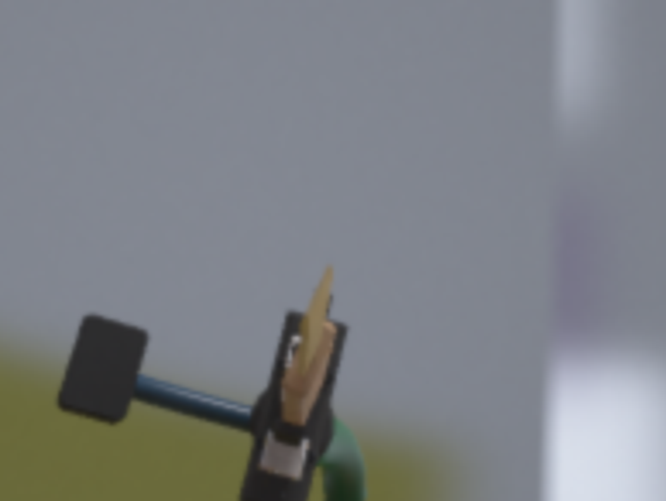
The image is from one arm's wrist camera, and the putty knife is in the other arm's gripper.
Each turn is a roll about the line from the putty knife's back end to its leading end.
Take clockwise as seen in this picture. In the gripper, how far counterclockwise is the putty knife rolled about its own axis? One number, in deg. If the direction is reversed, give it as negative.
-11
